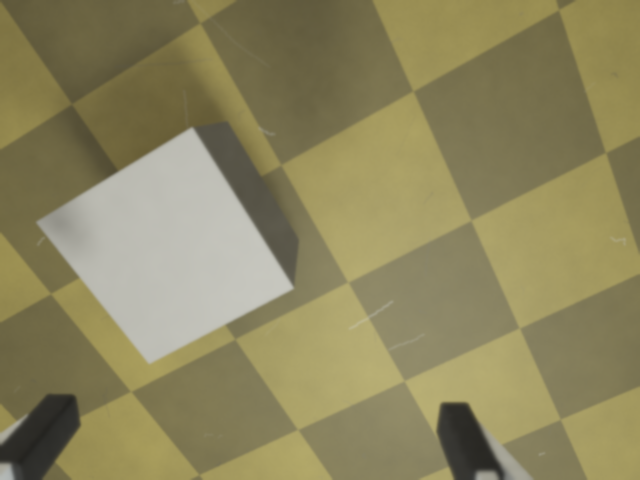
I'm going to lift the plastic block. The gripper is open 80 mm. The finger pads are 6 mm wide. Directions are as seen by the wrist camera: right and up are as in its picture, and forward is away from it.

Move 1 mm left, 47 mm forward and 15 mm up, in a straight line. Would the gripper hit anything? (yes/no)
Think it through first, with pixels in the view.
Path of the gripper's tip: (260, 413) to (278, 310)
Height above the table: 95 mm to 45 mm
After 45 mm, a finger hits the plastic block at (149, 303).
Answer: yes

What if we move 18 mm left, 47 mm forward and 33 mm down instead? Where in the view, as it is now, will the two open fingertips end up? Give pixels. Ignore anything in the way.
(107, 449) and (346, 454)

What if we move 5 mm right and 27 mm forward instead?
(152, 371) and (430, 377)

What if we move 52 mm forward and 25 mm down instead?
(165, 420) and (395, 424)

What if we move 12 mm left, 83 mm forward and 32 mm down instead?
(164, 407) and (355, 411)

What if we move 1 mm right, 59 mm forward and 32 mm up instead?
(174, 257) and (393, 263)

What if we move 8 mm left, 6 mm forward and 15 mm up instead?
(61, 336) and (398, 344)
